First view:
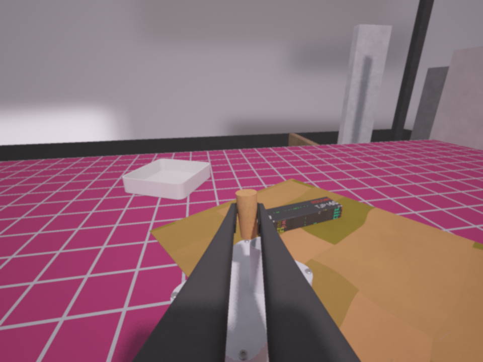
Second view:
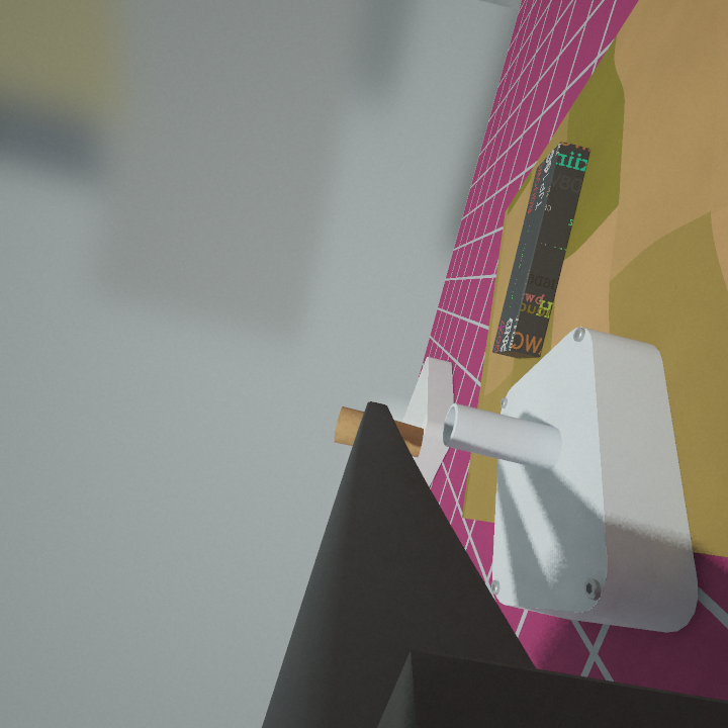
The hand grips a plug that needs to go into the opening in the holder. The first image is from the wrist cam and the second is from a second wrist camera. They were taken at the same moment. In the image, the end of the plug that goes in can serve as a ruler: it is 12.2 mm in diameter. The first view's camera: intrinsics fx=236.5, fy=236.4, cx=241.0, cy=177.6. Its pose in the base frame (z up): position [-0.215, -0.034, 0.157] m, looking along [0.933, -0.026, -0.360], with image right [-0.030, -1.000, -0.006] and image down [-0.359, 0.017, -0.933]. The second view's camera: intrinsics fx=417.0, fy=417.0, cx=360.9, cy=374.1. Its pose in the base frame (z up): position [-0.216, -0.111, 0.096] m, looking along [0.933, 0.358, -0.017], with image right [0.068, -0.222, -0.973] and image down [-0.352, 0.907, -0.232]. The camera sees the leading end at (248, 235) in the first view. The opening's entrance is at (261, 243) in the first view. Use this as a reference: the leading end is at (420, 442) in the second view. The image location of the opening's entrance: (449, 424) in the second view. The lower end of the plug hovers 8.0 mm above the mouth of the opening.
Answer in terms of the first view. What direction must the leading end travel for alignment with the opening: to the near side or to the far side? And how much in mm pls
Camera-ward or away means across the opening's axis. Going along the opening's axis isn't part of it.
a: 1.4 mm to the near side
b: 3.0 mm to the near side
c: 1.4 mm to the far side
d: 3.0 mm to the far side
d
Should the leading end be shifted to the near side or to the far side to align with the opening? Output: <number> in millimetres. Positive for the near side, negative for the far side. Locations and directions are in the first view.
-3.0
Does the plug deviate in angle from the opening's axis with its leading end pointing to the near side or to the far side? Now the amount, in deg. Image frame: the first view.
Near side, 4 degrees
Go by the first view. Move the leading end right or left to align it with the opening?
Right
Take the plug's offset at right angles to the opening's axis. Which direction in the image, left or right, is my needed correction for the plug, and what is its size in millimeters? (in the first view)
Right, 8.1 mm
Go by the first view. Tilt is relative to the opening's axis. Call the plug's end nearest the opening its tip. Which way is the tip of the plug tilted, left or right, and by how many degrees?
Right, 3 degrees
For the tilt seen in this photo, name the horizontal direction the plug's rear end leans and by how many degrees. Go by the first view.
Left, 3°
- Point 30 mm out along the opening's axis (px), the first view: (262, 202)
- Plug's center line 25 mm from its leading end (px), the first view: (246, 199)
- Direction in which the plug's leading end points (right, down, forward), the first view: [0.06, 0.96, 0.28]
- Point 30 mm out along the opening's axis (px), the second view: (364, 404)
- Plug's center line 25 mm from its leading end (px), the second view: (350, 427)
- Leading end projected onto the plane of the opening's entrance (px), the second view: (442, 448)
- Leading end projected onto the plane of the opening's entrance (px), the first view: (248, 245)
